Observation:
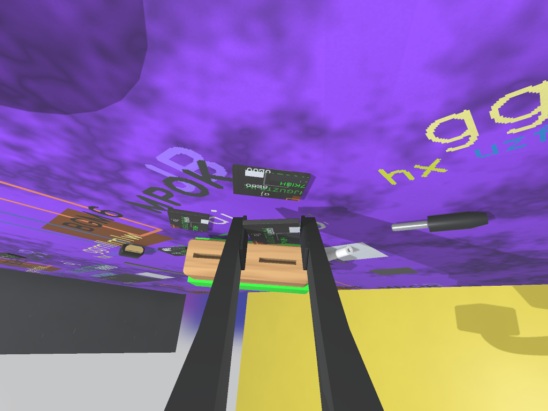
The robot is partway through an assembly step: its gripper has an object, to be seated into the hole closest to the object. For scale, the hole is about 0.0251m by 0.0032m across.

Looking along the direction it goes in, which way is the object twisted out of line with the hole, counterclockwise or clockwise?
It's twisted 4° counterclockwise out of line.

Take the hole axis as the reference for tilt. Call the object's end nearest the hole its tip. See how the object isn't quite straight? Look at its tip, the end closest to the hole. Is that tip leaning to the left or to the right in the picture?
Right

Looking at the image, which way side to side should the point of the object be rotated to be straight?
Left
